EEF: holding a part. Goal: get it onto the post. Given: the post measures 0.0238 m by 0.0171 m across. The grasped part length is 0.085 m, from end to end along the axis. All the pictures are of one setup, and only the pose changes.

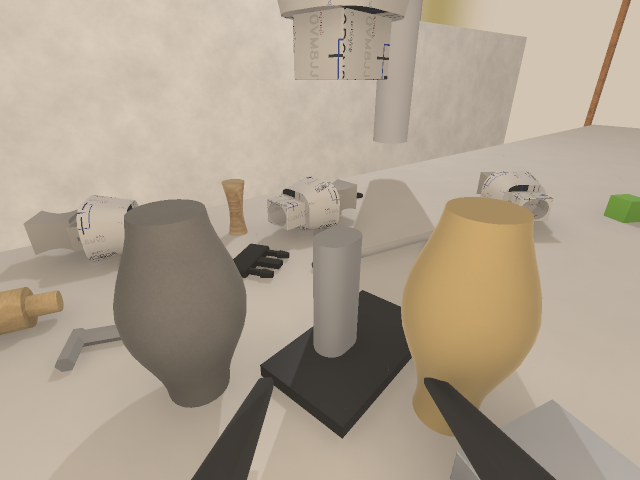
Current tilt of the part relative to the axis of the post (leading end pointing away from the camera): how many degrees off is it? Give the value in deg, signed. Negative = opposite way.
0
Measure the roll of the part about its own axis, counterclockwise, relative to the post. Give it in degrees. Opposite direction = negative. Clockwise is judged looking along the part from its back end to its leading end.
0
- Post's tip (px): (337, 236)
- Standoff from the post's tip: 61.3 mm

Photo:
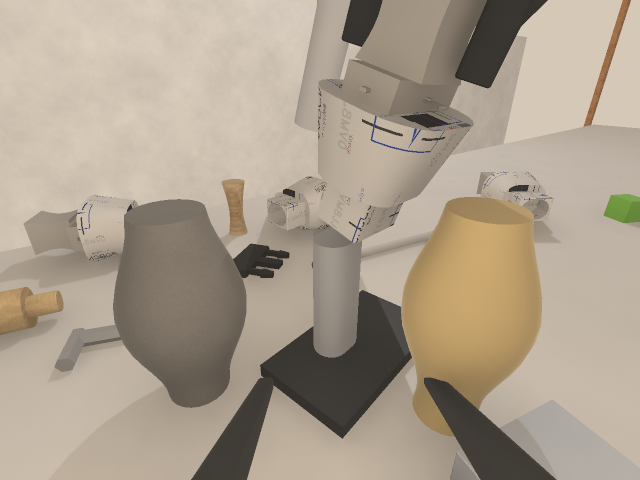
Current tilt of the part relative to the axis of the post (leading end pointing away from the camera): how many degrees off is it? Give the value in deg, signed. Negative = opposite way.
10
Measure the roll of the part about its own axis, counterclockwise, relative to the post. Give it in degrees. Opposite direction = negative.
-2
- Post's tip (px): (337, 236)
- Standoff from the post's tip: 8.7 mm

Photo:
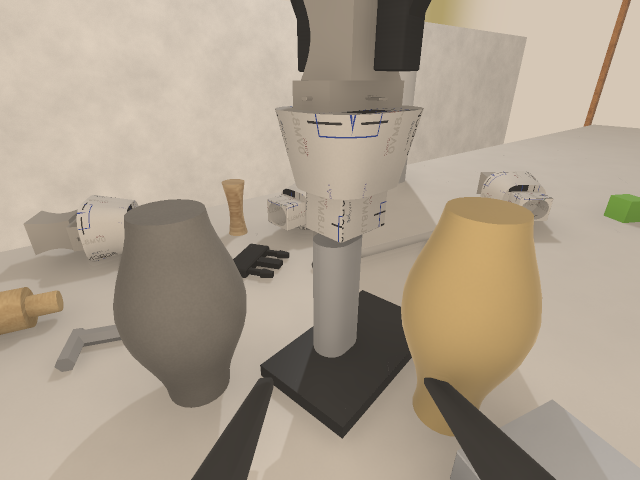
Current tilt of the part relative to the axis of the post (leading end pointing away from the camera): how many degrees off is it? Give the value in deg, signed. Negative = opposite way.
0
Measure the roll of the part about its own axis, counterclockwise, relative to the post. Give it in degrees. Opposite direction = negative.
-6
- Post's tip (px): (337, 236)
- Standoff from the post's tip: 3.6 mm

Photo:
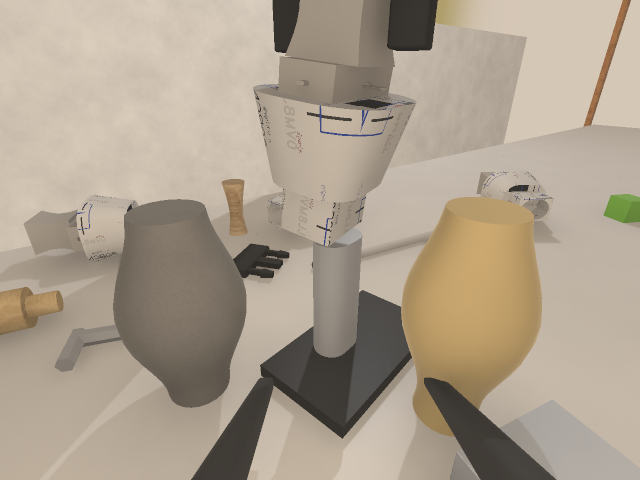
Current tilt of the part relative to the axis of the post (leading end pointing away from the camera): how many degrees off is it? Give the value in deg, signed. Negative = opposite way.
5
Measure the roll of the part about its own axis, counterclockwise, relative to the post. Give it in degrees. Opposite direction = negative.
9
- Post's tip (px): (337, 236)
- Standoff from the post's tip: 9.4 mm
